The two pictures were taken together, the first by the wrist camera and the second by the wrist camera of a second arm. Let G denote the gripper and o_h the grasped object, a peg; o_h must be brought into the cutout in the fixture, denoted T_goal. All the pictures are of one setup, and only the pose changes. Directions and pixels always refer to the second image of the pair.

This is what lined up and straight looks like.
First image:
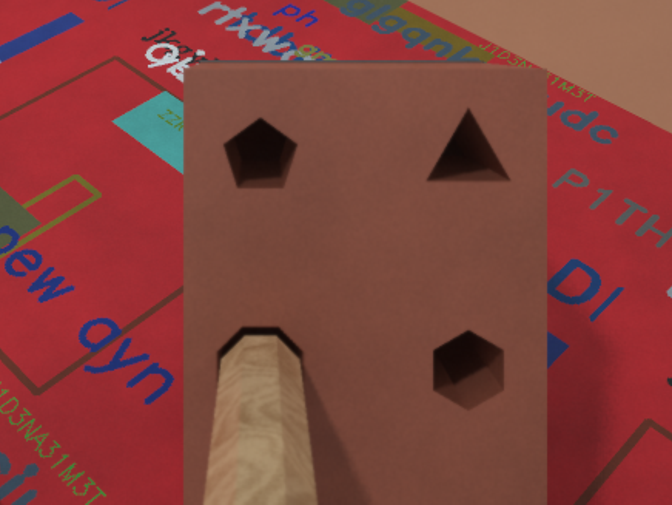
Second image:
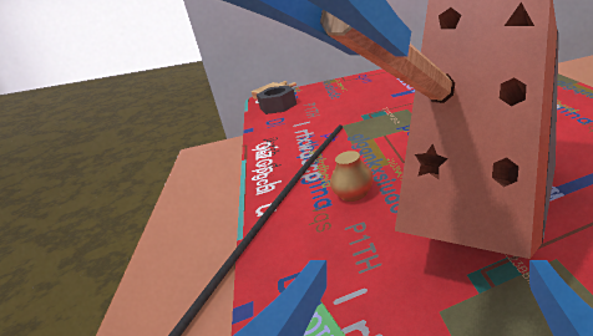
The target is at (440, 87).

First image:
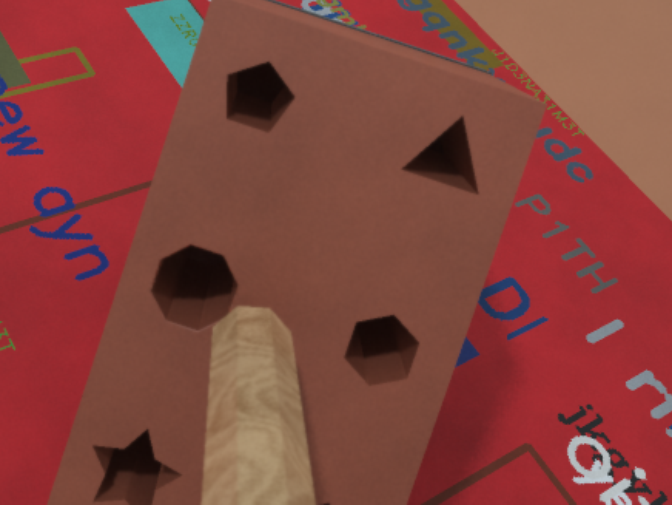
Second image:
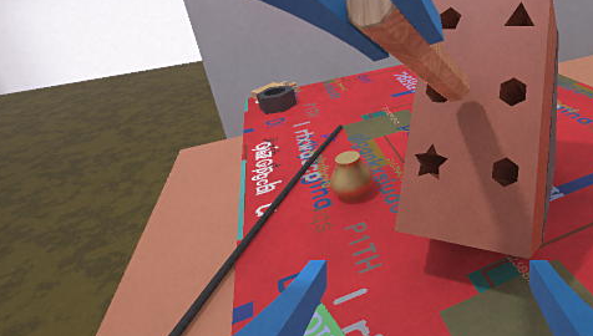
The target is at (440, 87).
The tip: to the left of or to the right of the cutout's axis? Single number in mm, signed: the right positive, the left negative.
+13

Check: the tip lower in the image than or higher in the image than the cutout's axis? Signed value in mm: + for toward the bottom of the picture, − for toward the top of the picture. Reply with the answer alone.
+4

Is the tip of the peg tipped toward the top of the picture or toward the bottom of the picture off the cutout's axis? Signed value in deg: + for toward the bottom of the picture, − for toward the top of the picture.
0

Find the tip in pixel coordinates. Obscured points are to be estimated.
(455, 87)

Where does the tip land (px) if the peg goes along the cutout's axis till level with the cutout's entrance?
(462, 93)

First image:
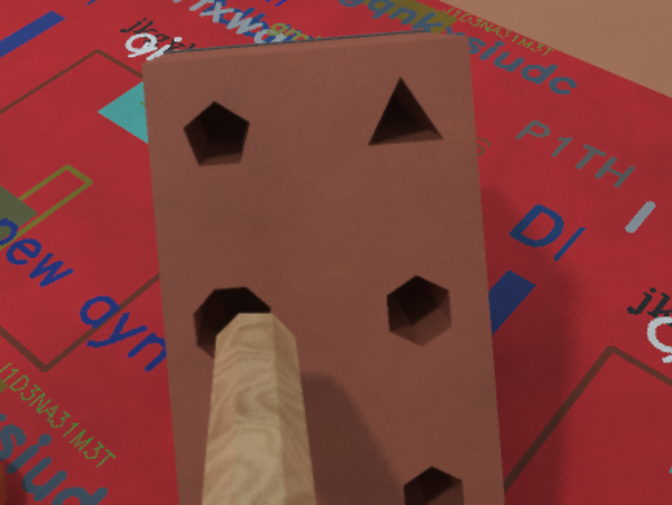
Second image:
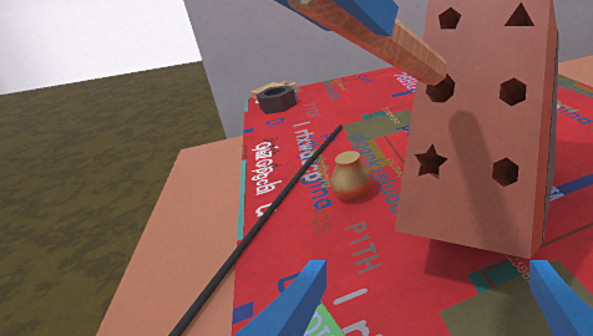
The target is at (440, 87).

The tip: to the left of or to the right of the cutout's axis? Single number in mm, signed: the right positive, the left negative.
+5

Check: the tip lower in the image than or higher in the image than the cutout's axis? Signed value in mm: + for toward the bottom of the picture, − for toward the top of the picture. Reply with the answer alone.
-2

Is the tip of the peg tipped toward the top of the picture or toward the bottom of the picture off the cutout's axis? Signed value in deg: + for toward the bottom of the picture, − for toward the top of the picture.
-2

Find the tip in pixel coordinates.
(433, 70)

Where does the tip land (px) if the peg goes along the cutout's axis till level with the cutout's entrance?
(449, 83)

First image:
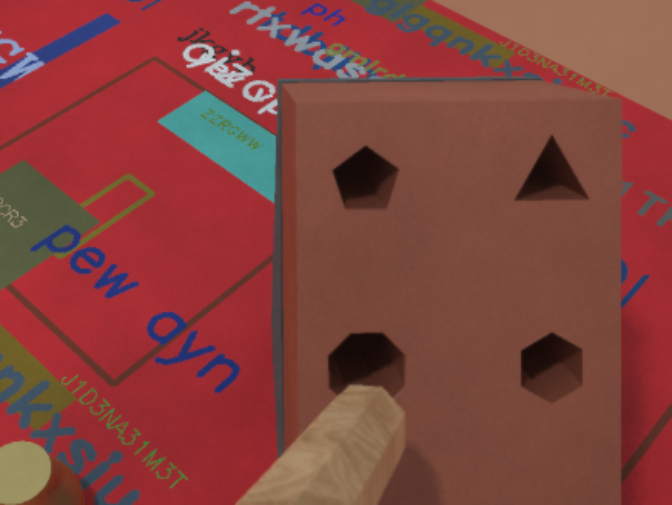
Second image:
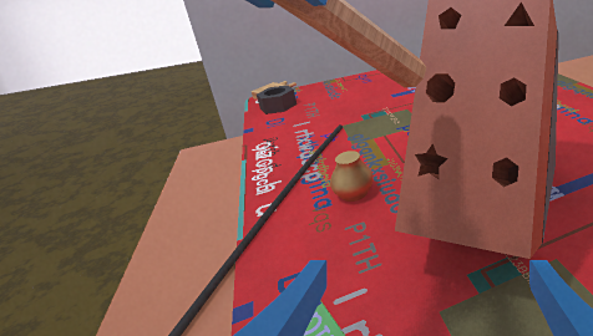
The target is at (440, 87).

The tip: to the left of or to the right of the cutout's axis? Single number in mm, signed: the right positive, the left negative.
-4

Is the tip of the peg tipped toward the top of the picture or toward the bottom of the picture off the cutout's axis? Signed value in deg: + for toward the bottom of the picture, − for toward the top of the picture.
+12

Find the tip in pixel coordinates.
(413, 74)

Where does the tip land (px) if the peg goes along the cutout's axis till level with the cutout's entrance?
(433, 88)

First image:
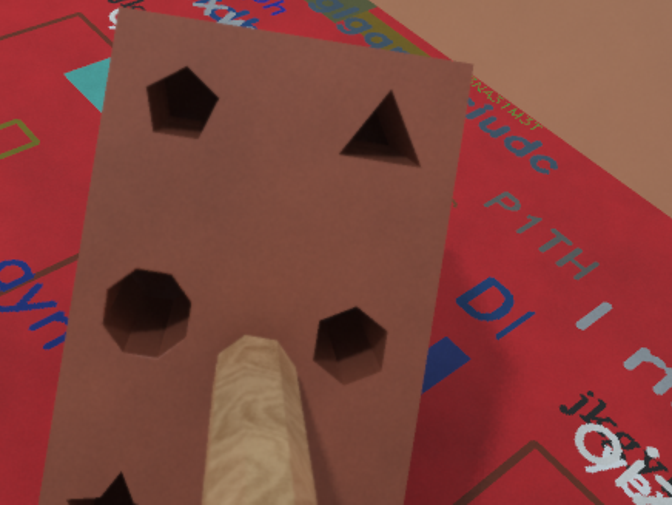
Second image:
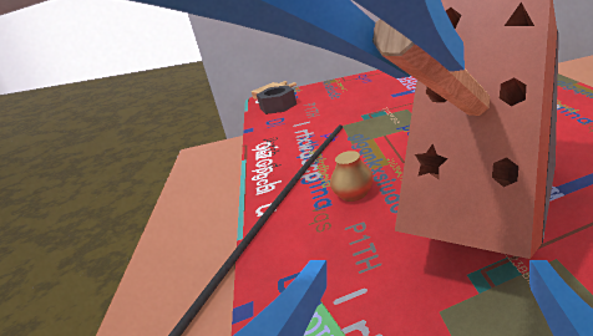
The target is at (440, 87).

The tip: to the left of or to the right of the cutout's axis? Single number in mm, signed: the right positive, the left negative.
+21

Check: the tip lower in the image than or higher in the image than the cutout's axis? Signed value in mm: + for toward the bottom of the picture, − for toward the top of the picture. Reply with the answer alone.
+10

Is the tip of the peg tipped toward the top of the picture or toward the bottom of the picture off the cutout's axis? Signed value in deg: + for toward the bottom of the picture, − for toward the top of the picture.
0

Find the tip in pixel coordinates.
(475, 101)

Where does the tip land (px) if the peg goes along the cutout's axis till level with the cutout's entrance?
(477, 103)

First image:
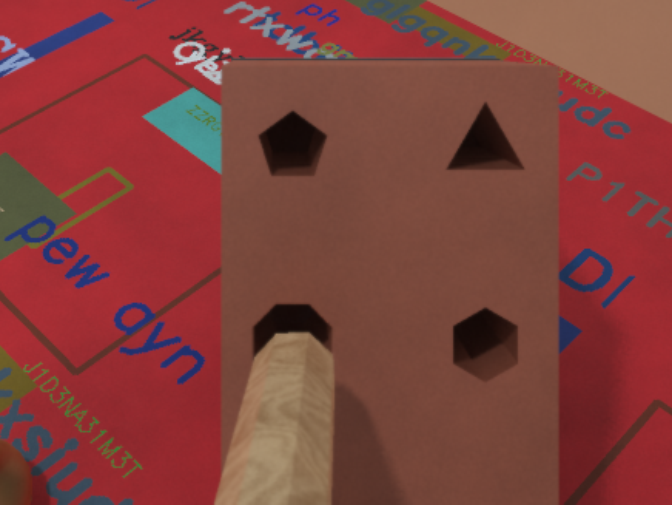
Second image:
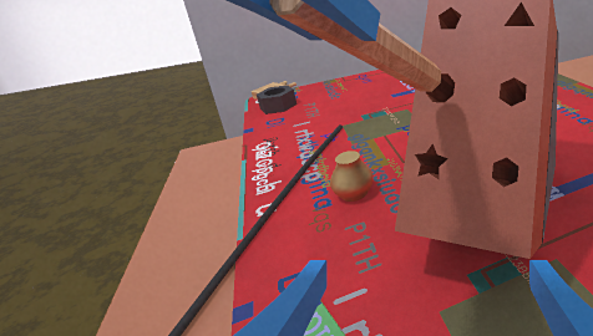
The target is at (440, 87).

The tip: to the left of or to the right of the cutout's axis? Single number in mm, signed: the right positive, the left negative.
0

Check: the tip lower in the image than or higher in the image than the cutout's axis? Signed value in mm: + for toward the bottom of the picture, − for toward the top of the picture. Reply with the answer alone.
0

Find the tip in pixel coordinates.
(428, 77)

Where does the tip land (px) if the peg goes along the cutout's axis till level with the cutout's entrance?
(440, 87)
